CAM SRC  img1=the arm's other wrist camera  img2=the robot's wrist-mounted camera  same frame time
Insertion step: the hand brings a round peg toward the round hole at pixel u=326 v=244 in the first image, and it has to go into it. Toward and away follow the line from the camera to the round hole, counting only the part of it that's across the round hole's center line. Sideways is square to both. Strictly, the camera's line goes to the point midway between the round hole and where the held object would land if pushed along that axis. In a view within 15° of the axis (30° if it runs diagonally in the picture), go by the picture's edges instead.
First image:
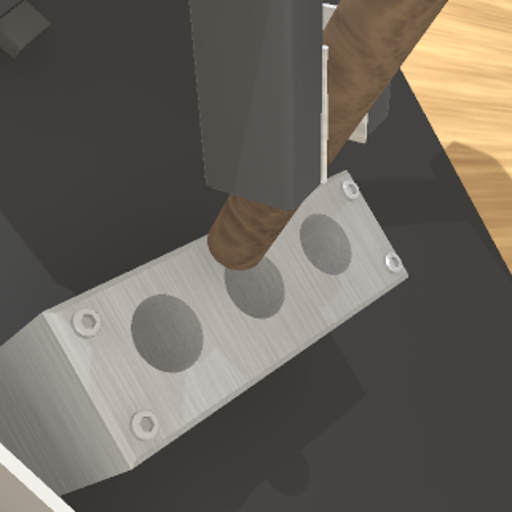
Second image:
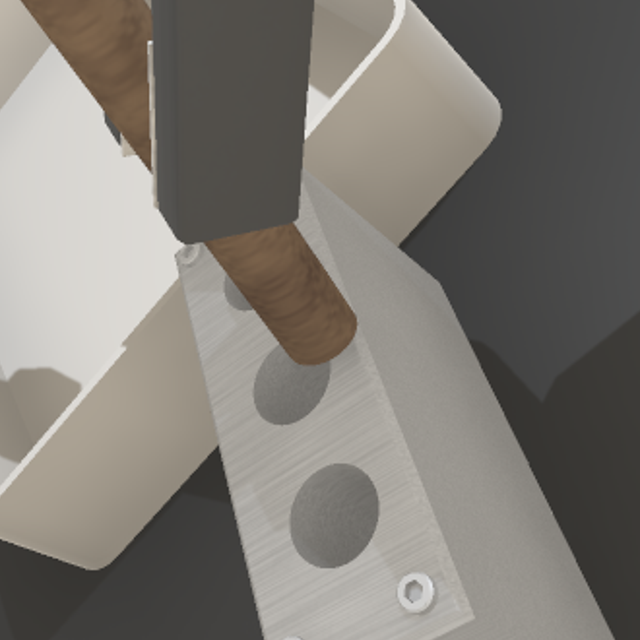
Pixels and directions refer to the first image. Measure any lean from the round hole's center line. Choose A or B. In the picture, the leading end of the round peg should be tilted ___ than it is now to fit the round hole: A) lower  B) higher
B
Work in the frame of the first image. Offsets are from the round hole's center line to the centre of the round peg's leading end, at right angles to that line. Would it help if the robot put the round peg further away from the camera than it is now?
Yes
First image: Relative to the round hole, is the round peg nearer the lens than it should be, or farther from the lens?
Nearer
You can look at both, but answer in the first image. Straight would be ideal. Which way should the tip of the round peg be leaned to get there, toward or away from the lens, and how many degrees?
Toward the lens, 10°
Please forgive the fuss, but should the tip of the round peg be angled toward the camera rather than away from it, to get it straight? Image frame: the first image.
Yes
